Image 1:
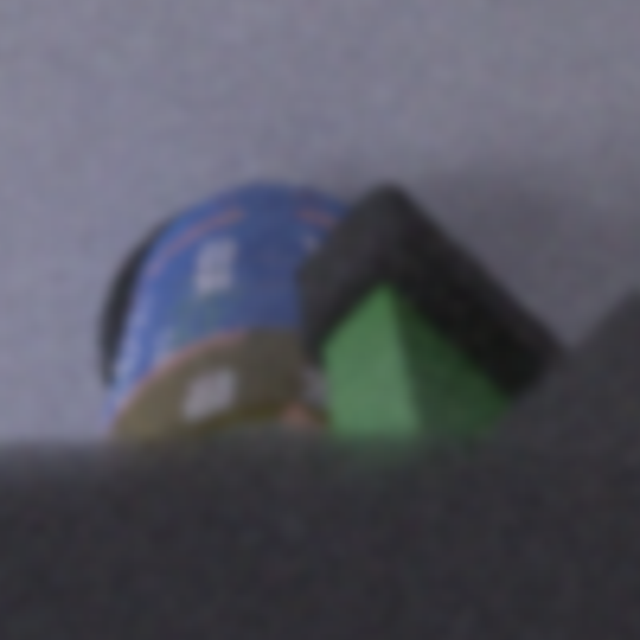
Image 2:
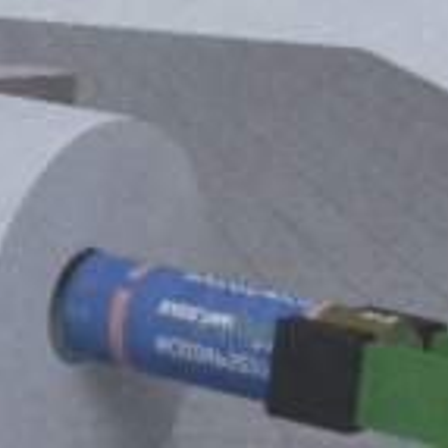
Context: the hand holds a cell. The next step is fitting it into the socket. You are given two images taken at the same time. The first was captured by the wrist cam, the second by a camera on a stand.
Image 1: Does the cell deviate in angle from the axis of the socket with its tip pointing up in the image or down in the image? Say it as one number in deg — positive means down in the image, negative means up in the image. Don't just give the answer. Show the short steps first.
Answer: Tip at [272, 315]
30 mm back along its center line: [272, 411]
If it were straight, that would be at [272, 411]
The difference has a component of 0.0 px down in the image
At about 14.92 px/mm, that's 0.0 / 14.92 = 0.0 mm
Its back end leans asin(0.0 / 30) = 0° that way
=> 0

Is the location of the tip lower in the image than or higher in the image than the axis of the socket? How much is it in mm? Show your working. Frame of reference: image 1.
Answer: Tip at [272, 315], socket at [247, 344]
Gap along the axis ≈ 0.1 mm
Pushed straight in, it lands at [272, 315]
Its miss has a component of 29.2 px up in the image
Scale that way ≈ 12.7 px/mm
Offset = 29.2 / 12.7 = 2.3 mm
=> Higher, 2.3 mm

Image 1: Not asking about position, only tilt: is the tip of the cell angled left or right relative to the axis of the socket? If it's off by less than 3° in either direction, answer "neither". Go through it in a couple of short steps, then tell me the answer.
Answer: Tip at [272, 315]
30 mm back along its center line: [272, 411]
If it were straight, that would be at [272, 411]
The difference has a component of 0.0 px right
At about 15.29 px/mm, that's 0.0 / 15.29 = 0.0 mm
Its back end leans asin(0.0 / 30) = 0° that way
=> neither

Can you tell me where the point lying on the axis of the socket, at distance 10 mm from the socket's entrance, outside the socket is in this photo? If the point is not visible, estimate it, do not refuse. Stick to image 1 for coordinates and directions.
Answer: [246, 374]

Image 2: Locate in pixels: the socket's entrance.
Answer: [82, 306]

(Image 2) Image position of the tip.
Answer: [91, 304]

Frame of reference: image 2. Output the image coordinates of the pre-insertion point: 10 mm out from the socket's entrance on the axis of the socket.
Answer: [123, 316]

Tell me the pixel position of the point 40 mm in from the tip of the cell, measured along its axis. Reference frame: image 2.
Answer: [260, 344]

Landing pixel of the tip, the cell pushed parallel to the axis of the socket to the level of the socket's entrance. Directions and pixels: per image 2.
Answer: [91, 304]
